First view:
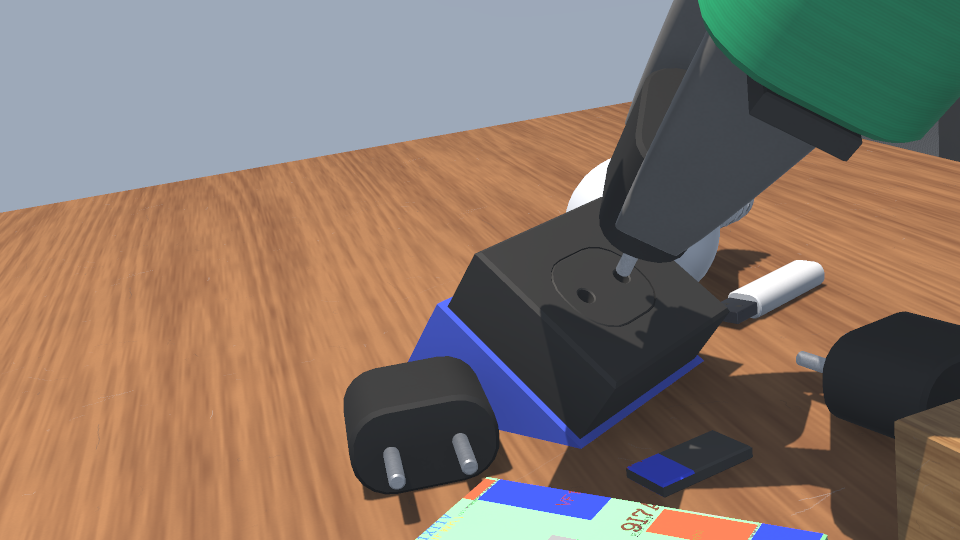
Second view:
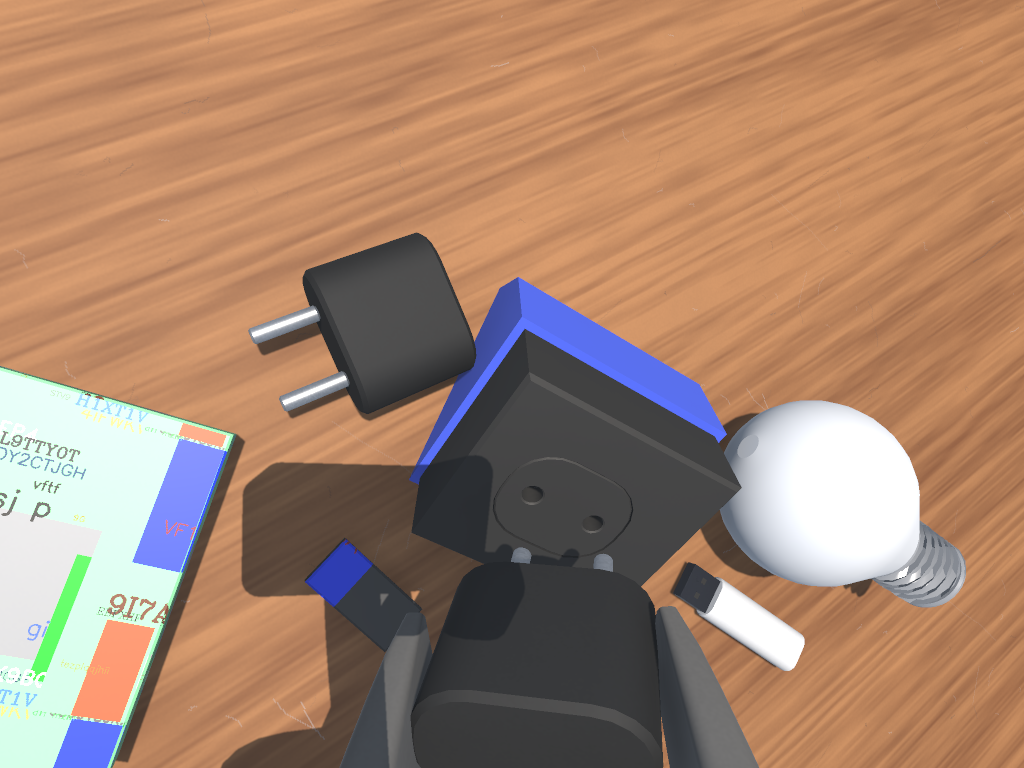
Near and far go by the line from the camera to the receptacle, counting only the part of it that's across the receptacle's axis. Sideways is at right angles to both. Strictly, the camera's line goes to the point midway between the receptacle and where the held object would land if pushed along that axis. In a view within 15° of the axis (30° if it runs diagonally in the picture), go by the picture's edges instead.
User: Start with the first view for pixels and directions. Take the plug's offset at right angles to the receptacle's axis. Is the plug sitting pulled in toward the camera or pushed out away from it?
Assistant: Pulled in toward the camera, 2 mm.
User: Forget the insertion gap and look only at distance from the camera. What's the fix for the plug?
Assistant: Move it away from the camera.
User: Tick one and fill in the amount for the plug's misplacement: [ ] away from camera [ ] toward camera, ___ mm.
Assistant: Toward camera, 2 mm
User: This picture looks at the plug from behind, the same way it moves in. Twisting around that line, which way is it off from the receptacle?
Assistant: Counterclockwise.
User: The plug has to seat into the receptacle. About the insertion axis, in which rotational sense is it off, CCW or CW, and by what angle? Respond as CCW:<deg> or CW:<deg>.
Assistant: CCW:35
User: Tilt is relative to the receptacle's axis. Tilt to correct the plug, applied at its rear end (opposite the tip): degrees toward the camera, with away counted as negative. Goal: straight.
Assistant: -13°
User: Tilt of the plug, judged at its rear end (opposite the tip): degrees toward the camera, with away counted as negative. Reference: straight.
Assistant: 13°
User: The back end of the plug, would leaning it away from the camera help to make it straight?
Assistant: Yes
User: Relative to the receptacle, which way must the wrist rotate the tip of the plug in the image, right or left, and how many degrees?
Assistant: Left, 4 degrees
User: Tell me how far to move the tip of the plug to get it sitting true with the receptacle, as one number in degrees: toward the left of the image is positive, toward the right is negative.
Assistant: 4°
